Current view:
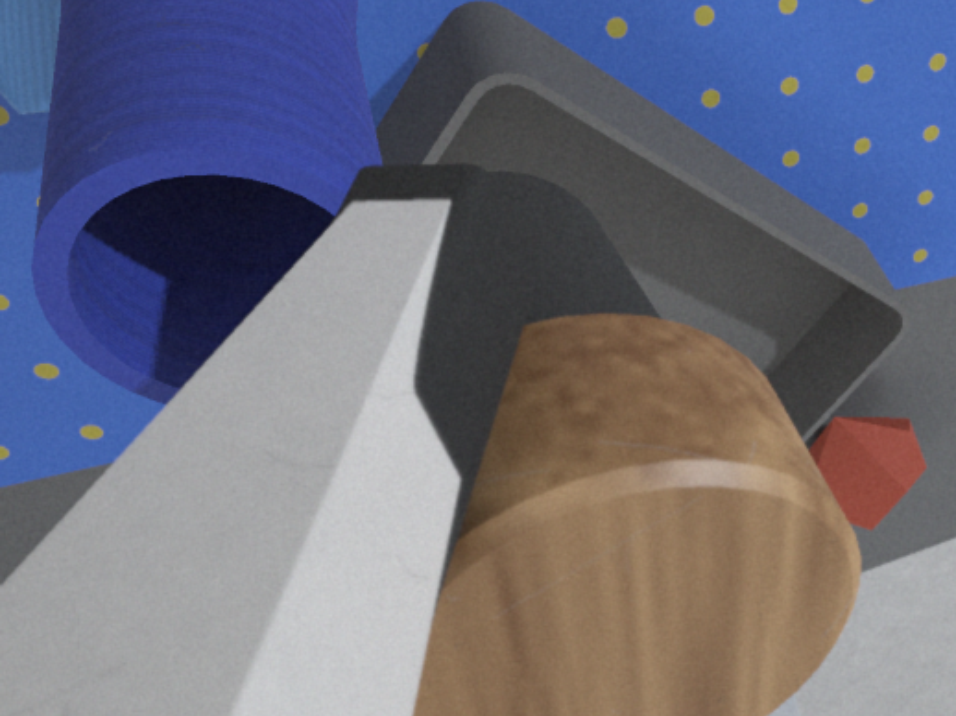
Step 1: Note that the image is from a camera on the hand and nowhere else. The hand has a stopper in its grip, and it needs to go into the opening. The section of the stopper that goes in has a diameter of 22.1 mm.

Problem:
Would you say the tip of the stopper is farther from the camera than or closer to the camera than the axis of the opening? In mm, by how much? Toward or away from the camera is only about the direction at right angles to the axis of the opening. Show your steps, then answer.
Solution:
Tip at [499, 273], opening at [235, 295]
Gap along the axis ≈ 6.6 mm
Pushed straight in, it lands at [486, 229]
Its miss has a component of 51.2 px closer to the camera
Scale that way ≈ 9.9 px/mm
Offset = 51.2 / 9.9 = 5.2 mm
So: Closer, 5.2 mm

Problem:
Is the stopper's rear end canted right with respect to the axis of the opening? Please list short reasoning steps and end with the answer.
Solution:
Tip at [499, 273]
30 mm back along its center line: [589, 519]
If it were straight, that would be at [575, 531]
The difference has a component of 13.7 px right
At about 14.87 px/mm, that's 13.7 / 14.87 = 0.9 mm
Its rear end leans asin(0.9 / 30) = 2° that way, so its tip points left
So: Yes

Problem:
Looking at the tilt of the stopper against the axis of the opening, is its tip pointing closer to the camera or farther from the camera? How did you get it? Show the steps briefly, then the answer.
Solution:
If it were straight, the stopper would be seen about 36° from end-on
It's seen about 35° from end-on
Its rear end leans 36 - 35 = 1° closer to the camera, so its tip points farther from the camera
So: Farther
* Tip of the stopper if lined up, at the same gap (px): [238, 344]
